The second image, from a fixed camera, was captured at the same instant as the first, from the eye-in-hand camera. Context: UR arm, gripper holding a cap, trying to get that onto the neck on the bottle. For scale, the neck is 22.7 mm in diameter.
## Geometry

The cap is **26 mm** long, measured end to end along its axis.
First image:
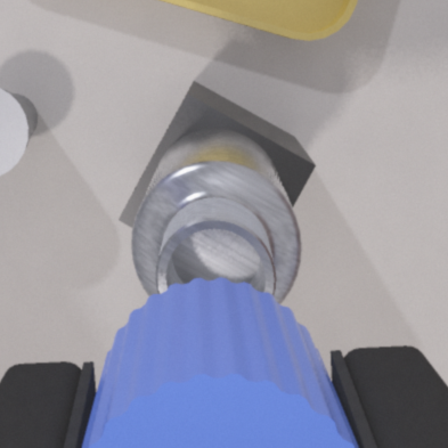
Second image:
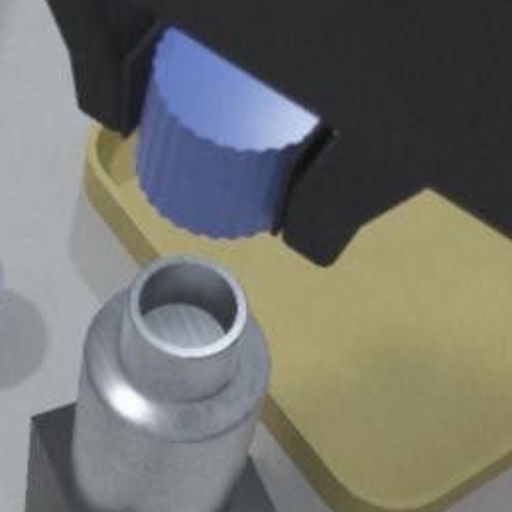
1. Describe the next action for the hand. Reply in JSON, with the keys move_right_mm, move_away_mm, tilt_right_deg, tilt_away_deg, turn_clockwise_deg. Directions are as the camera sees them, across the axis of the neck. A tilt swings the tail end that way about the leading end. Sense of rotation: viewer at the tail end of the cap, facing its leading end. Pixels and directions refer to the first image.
{"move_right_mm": 0.1, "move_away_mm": 1.0, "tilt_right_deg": -2, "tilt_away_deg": 1, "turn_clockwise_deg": 0}
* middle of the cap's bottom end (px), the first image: (213, 391)
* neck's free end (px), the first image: (215, 278)
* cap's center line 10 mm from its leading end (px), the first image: (216, 436)
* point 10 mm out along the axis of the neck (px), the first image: (215, 299)
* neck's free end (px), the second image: (188, 304)
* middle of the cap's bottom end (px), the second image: (219, 167)
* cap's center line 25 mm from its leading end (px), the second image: (244, 76)
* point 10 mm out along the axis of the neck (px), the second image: (194, 276)
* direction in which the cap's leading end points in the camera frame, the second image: [-0.10, 0.54, 0.84]
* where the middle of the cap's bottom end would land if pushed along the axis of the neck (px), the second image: (191, 301)
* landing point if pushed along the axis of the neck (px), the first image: (214, 273)
